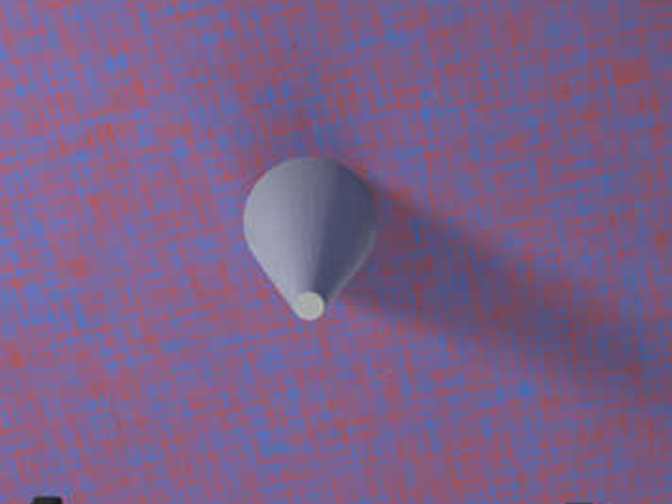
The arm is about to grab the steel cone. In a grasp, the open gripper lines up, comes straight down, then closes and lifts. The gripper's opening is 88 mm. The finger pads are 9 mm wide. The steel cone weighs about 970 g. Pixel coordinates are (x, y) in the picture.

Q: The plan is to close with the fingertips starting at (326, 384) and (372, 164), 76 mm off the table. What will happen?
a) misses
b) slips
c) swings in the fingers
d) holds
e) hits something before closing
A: b
